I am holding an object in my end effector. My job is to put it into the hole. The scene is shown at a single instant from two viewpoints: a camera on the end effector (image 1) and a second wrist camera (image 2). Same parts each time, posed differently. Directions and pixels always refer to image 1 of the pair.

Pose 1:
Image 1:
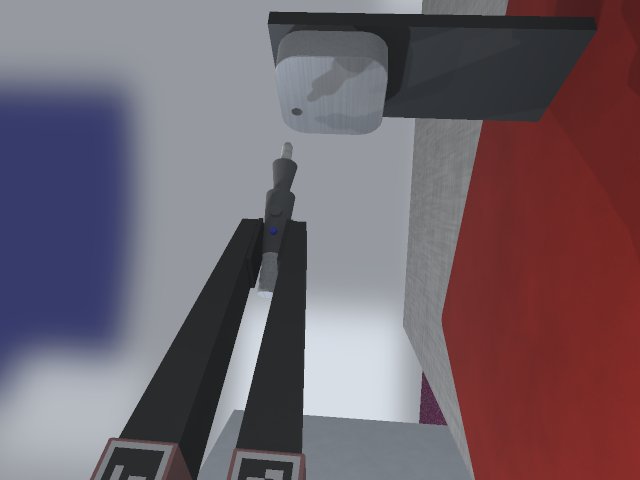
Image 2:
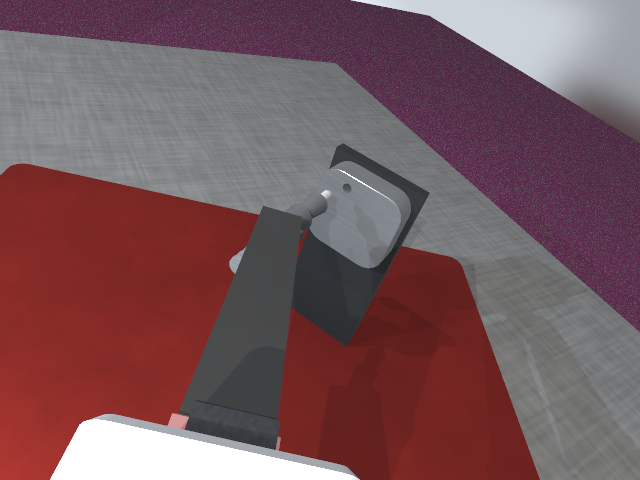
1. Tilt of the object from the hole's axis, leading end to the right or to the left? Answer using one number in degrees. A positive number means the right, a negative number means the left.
1

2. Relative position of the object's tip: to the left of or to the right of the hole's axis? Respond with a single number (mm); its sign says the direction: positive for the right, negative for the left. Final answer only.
-2.5
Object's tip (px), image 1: [288, 143]
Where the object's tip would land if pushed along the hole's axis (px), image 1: [291, 114]
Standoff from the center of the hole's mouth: 17.5 mm

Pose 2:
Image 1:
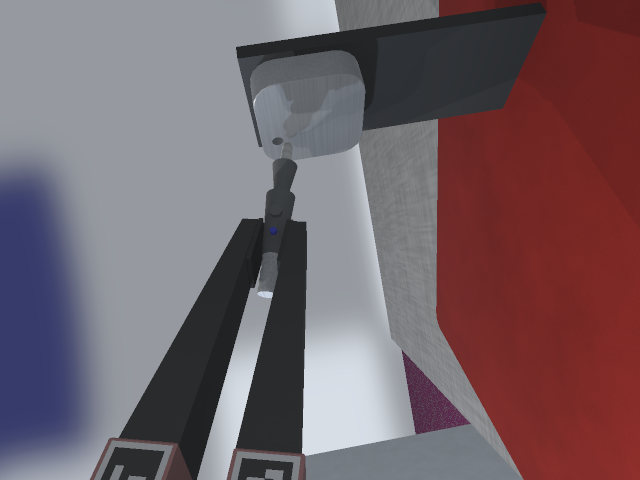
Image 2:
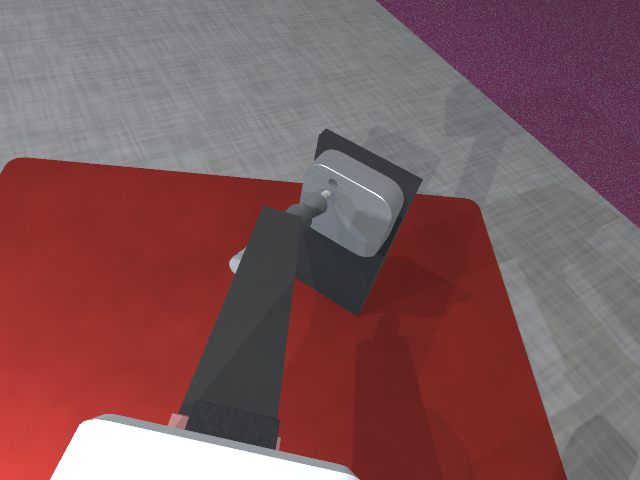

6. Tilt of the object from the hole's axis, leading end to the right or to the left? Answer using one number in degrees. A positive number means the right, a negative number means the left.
14

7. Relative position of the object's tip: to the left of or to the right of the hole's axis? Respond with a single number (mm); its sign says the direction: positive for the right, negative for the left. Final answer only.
4.6
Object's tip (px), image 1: [288, 143]
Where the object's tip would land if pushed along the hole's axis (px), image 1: [287, 138]
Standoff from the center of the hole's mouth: 3.1 mm
